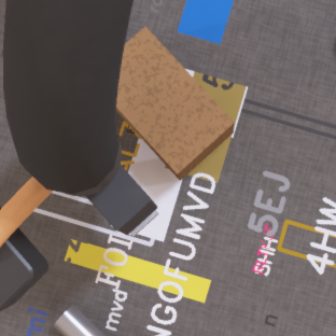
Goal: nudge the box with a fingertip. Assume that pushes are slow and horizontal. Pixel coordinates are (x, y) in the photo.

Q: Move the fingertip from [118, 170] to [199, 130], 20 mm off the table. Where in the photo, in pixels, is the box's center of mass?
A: [163, 105]

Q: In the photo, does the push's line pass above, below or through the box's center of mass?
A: Below it

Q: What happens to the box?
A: It slides, and turns counterclockwise by about 35° (seen from above).
